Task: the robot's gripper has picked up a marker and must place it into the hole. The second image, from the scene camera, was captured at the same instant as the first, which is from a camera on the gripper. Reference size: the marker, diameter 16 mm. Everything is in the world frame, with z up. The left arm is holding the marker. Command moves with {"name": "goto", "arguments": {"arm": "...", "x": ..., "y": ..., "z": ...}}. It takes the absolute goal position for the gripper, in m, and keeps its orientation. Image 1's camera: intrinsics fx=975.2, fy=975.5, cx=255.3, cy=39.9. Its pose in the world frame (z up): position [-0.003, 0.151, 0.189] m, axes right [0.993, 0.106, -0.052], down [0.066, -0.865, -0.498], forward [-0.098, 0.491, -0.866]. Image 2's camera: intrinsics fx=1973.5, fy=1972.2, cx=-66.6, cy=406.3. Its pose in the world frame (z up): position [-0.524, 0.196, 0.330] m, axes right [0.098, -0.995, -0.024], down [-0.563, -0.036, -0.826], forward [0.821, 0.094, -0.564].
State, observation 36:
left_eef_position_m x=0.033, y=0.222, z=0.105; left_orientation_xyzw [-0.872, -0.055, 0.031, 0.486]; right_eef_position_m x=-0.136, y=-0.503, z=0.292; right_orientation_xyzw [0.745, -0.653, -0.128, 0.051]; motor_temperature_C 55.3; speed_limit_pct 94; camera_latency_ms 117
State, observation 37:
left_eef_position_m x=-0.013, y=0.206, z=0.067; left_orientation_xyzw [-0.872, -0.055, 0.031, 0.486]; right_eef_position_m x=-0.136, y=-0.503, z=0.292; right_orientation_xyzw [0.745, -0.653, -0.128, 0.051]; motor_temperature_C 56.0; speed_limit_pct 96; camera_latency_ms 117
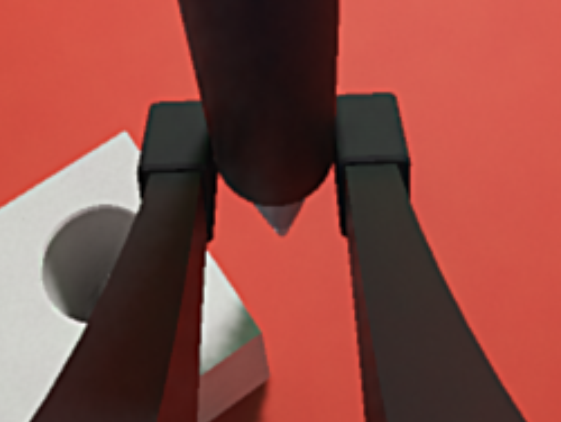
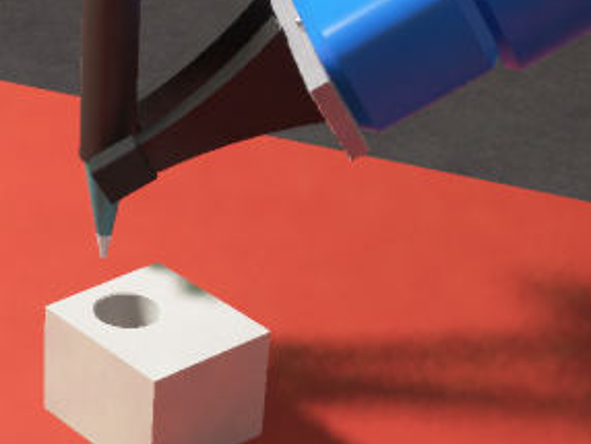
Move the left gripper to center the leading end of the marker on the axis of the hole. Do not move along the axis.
{"name": "goto", "arguments": {"arm": "left", "x": -0.042, "y": 0.198, "z": 0.067}}
